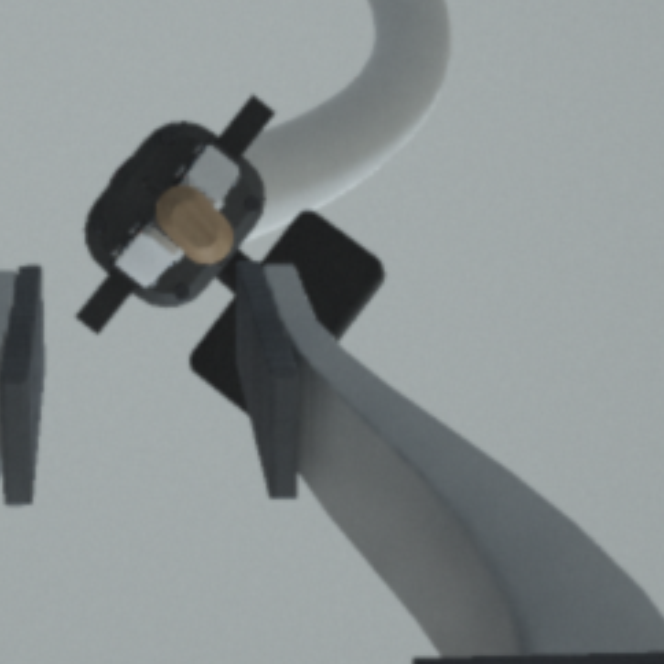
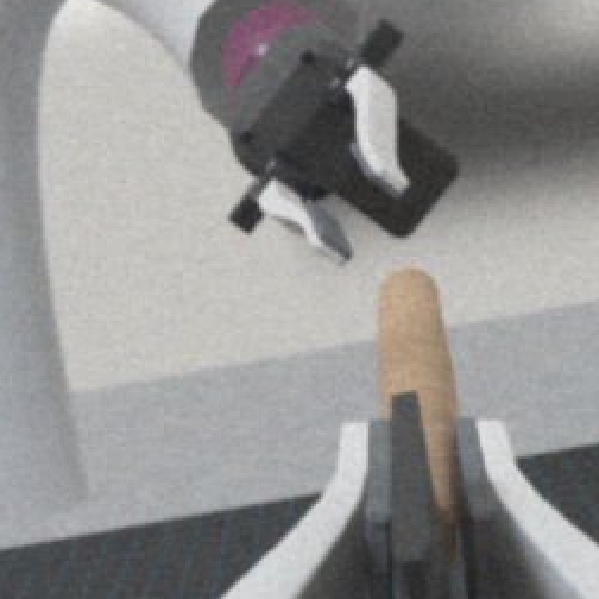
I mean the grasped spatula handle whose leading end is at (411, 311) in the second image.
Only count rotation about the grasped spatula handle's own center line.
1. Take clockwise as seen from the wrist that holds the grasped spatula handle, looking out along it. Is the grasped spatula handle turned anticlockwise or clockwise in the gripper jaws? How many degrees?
8° anticlockwise
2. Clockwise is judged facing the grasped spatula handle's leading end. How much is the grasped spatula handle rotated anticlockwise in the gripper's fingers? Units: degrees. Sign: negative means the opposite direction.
-8
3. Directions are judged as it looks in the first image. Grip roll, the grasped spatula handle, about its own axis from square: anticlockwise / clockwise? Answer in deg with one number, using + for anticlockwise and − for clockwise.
-8
